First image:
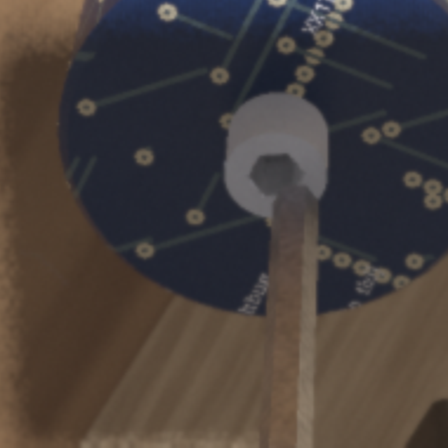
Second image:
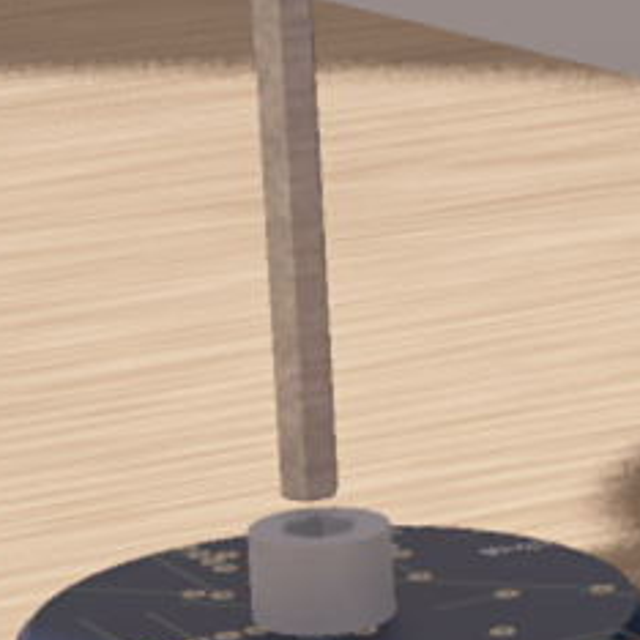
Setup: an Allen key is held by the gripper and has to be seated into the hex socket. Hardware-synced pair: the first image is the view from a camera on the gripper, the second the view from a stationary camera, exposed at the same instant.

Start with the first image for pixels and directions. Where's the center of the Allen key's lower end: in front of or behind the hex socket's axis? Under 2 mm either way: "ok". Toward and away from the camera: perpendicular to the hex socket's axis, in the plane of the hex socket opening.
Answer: ok
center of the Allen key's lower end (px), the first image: (295, 200)
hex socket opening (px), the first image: (275, 175)
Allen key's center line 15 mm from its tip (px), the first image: (290, 319)
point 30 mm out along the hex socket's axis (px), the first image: (260, 432)
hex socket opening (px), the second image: (319, 526)
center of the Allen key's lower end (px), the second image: (310, 494)
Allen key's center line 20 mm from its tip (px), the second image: (293, 190)
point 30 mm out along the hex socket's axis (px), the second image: (293, 62)
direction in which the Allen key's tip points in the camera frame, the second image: [0.03, 0.97, 0.25]
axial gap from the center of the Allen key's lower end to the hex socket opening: 1.5 mm
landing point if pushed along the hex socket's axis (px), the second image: (311, 517)
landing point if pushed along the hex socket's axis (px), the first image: (296, 189)
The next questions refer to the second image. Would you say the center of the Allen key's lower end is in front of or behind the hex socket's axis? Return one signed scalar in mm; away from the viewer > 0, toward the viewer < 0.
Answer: 2.3
